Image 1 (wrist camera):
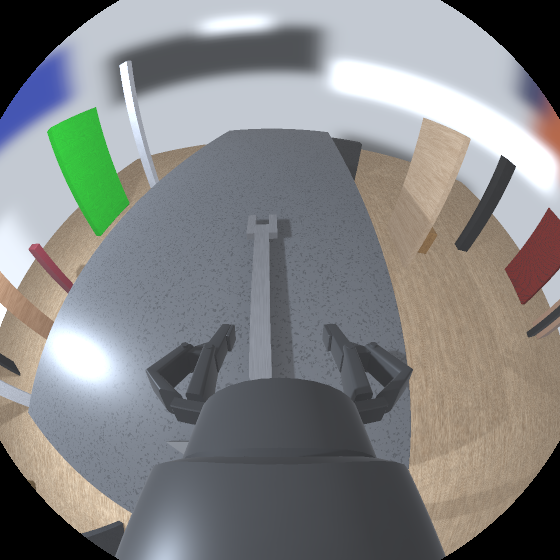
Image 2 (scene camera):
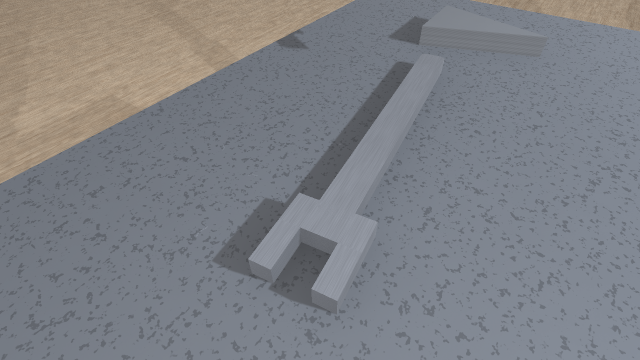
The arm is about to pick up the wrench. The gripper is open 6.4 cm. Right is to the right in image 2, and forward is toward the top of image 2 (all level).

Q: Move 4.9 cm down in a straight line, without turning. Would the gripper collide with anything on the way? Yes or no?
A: No
